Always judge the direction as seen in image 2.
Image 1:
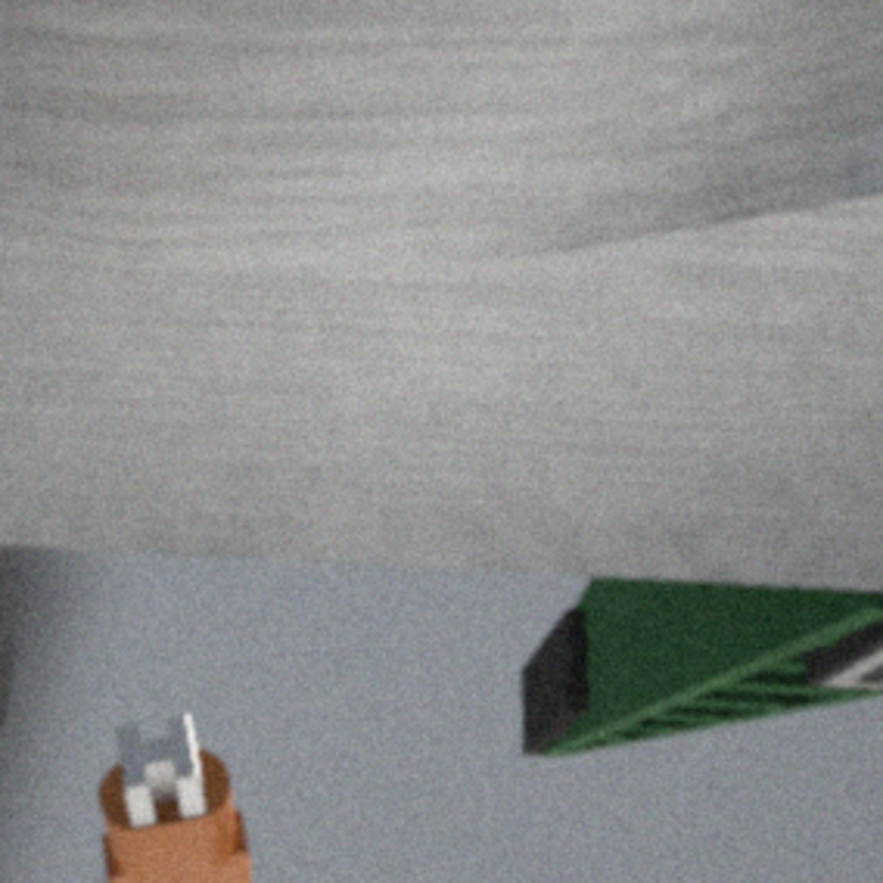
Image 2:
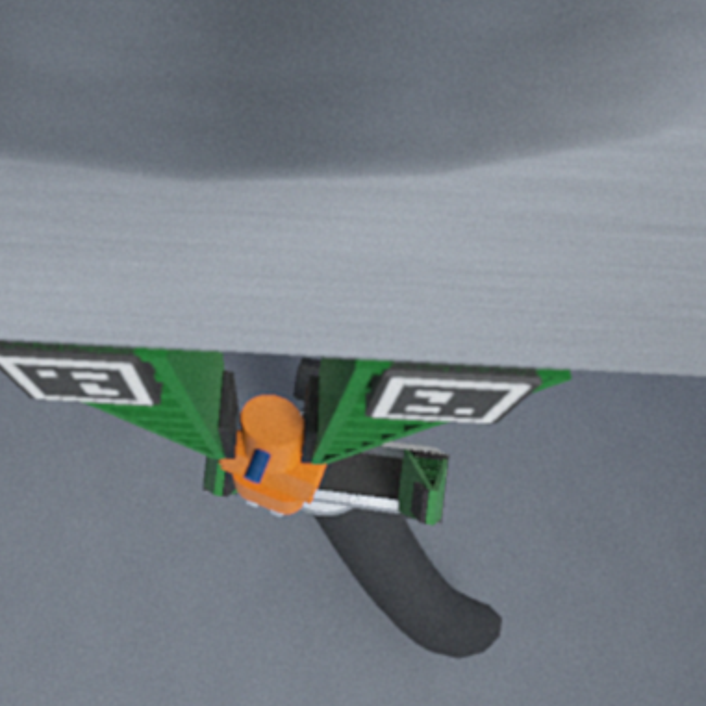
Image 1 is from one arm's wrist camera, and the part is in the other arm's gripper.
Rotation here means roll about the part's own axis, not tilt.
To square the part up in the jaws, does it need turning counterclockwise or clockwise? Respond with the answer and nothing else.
Counterclockwise
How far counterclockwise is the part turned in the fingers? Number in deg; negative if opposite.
-19
